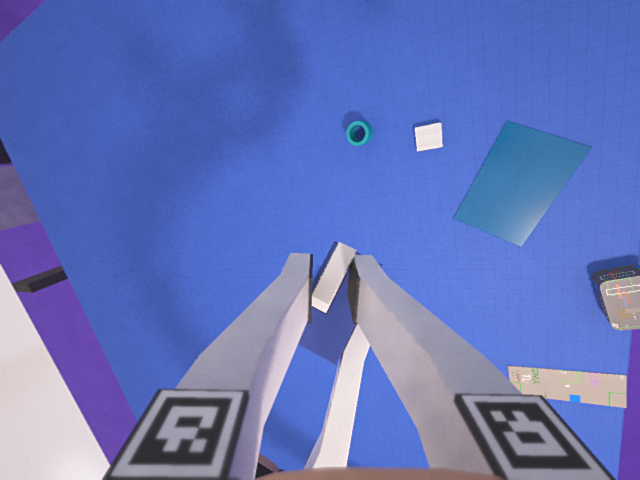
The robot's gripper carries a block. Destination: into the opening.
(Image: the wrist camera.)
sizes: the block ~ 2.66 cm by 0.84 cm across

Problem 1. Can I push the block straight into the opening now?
Yes. It's lined up and straight, so slide it straight in.
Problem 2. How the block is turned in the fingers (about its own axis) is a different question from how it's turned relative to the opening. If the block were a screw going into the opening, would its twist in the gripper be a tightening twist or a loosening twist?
It would be a tightening twist of 26 degrees.
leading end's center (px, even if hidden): (330, 284)
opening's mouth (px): (330, 284)
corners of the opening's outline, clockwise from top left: (334, 256), (351, 265), (326, 314), (309, 305)
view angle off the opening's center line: 12°
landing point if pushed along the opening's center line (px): (330, 284)
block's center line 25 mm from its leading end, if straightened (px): (334, 272)
